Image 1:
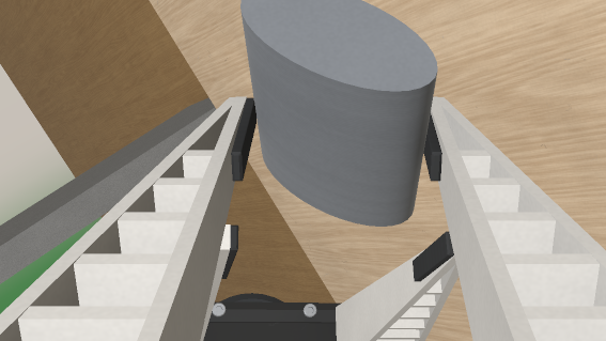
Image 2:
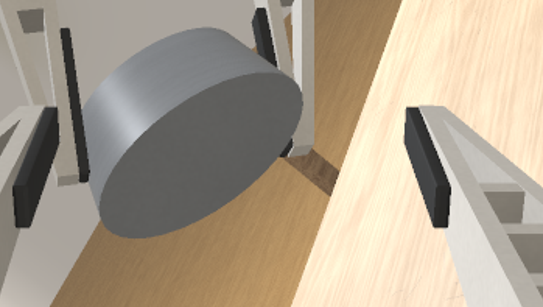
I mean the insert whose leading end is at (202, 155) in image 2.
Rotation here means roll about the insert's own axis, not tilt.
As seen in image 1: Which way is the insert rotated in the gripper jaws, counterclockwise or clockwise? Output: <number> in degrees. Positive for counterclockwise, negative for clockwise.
-30

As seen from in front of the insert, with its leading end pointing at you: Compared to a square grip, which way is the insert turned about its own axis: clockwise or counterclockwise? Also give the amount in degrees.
Counterclockwise, 30 degrees

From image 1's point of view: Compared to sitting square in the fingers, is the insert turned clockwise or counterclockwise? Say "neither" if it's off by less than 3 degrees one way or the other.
Clockwise
